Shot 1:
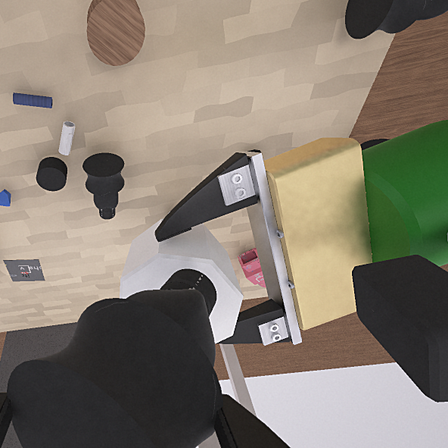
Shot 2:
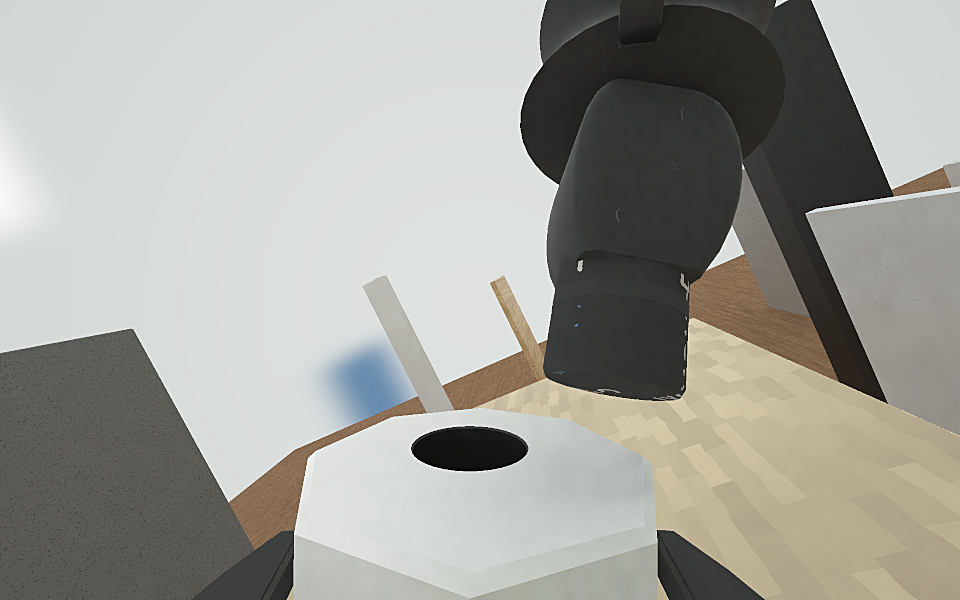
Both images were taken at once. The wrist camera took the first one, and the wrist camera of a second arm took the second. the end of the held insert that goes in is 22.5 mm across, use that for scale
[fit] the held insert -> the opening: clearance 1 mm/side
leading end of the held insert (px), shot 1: (192, 290)
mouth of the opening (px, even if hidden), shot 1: (169, 312)
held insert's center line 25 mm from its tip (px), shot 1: (172, 319)
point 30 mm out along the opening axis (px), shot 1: (169, 356)
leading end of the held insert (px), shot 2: (608, 386)
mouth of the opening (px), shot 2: (469, 445)
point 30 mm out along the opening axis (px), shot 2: (470, 307)
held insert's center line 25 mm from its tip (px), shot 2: (622, 254)
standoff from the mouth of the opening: 16.9 mm
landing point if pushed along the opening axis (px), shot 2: (608, 487)
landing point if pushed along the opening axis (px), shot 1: (190, 270)

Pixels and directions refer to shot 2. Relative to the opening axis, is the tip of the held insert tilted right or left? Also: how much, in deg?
9° left

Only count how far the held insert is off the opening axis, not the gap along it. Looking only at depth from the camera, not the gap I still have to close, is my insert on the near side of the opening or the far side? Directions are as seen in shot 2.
It's on the near side.

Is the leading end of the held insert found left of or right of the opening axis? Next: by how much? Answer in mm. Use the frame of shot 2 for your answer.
25.9 mm right

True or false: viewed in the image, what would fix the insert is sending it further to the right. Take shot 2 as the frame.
False

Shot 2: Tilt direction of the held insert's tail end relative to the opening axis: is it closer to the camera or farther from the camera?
farther

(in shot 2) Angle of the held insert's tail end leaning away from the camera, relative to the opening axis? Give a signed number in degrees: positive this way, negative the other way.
19

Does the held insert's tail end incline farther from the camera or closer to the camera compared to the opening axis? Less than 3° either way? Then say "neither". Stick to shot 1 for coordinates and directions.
closer
